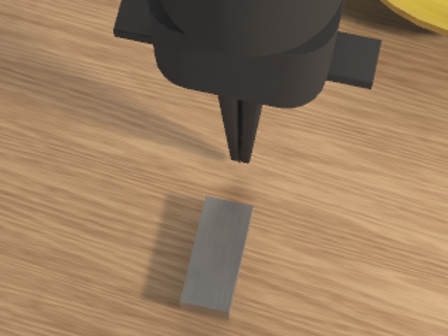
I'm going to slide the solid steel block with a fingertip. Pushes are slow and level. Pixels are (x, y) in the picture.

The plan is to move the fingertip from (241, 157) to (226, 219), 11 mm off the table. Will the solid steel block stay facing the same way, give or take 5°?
Yes
